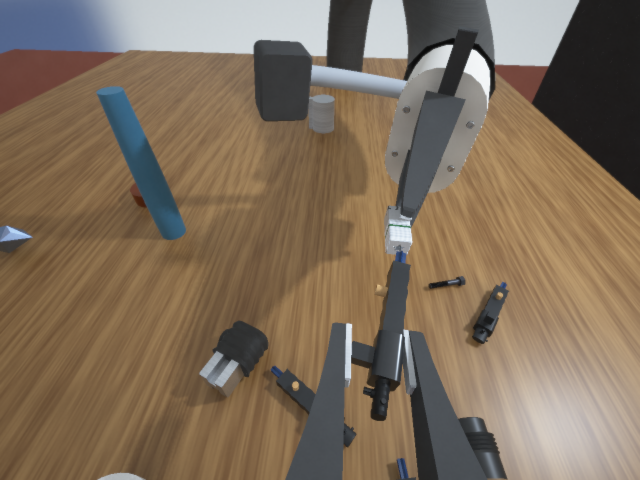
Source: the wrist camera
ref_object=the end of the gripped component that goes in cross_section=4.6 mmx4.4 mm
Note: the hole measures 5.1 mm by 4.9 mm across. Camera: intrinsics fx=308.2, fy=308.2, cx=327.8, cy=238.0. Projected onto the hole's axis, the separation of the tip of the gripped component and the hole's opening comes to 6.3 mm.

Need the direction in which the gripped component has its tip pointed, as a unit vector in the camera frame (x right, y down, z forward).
[0.26, -0.72, 0.64]
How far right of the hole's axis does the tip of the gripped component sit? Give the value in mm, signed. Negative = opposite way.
1
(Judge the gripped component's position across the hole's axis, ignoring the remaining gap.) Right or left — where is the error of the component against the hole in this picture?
Right
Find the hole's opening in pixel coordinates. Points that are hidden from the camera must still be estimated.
[398, 248]
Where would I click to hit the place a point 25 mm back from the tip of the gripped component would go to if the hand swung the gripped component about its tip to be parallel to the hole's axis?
[405, 301]
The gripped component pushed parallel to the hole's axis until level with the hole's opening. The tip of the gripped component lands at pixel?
[400, 242]
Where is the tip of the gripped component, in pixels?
[401, 253]
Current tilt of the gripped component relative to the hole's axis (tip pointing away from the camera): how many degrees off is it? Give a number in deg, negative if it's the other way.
3
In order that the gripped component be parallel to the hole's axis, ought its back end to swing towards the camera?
No
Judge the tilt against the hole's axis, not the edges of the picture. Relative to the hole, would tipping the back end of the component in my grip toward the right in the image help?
Yes
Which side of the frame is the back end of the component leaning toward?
Left
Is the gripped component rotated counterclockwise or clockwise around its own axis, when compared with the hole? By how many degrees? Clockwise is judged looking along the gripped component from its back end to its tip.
Unclear from this view: probably between 20° clockwise and 18° counterclockwise. I'd look again from closer, or from another side.
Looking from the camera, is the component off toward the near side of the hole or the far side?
Near side
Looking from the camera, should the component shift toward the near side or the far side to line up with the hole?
Far side
